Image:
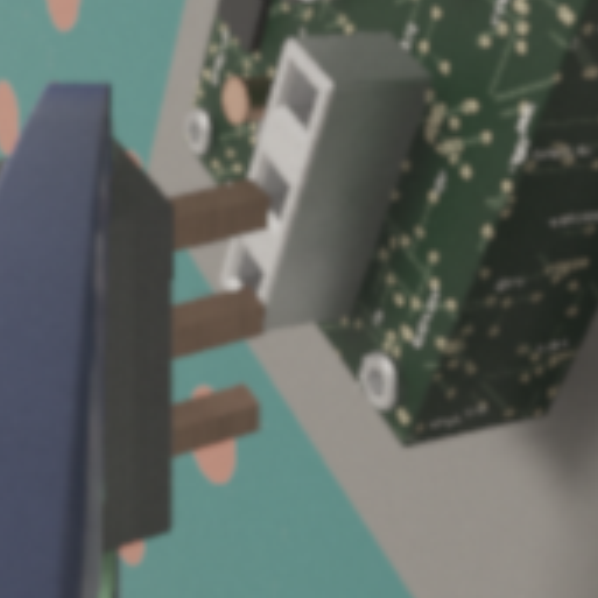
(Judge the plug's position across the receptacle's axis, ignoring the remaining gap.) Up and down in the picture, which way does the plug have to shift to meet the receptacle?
Up
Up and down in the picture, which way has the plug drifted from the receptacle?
Down
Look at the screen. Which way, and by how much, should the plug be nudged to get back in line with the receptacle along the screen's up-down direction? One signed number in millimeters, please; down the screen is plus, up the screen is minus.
-11.6 mm
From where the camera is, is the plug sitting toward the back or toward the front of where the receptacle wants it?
front
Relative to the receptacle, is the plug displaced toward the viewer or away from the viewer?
Toward the viewer
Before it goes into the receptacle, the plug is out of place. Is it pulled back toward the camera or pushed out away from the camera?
Pulled back
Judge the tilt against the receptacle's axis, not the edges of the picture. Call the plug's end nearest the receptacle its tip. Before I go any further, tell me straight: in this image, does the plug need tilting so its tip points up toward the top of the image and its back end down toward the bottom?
No
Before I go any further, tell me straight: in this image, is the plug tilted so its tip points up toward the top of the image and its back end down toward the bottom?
Yes
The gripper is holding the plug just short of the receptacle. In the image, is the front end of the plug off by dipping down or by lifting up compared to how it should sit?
up
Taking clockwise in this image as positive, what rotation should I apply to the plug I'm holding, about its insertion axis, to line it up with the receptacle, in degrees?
+9°
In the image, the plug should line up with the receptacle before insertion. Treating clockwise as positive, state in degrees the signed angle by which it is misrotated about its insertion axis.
-9°
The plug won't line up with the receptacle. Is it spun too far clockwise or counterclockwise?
It's spun 9° too far counterclockwise.
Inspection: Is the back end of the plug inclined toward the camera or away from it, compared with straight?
The back end is inclined 5° away from the camera.
